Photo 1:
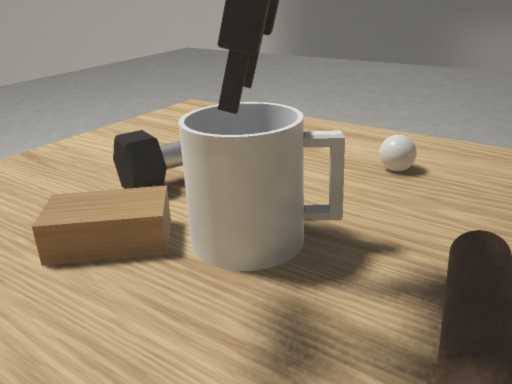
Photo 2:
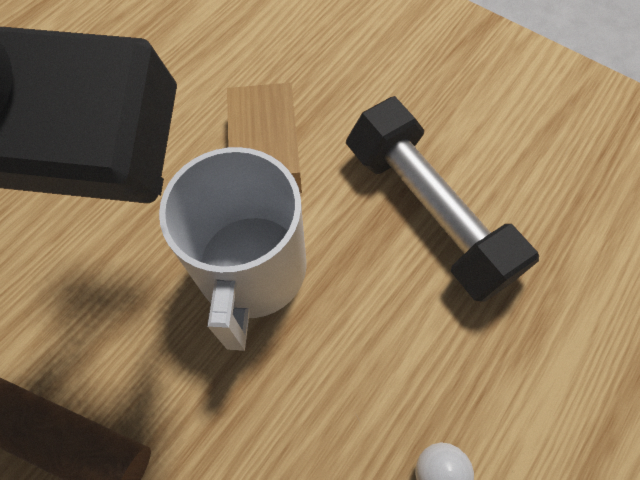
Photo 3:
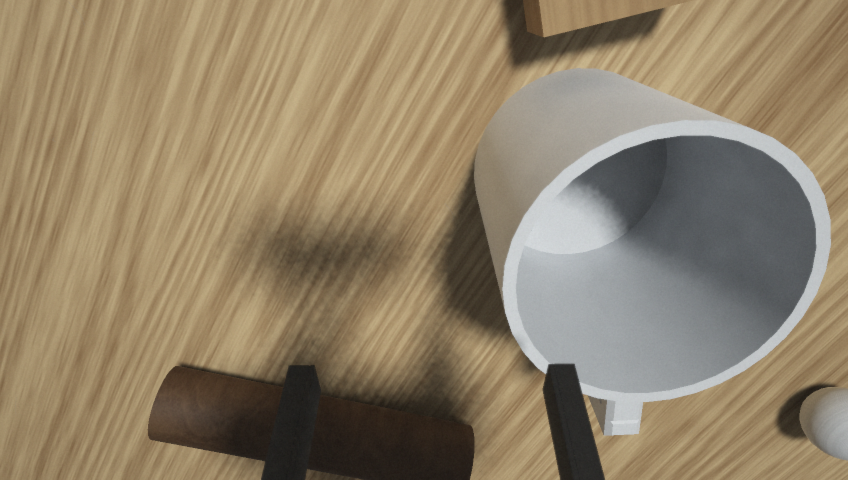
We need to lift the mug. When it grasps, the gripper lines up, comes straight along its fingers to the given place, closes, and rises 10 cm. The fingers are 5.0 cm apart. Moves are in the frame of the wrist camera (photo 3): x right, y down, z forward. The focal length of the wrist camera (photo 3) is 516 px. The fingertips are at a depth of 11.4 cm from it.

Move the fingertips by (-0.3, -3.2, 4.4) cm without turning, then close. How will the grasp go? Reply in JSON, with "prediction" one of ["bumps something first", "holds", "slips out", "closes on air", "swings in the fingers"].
{"prediction": "bumps something first"}

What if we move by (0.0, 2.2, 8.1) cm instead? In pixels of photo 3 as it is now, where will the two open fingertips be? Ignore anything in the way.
(362, 378) and (494, 377)

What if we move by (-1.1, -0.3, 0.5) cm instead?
(273, 360) and (490, 358)
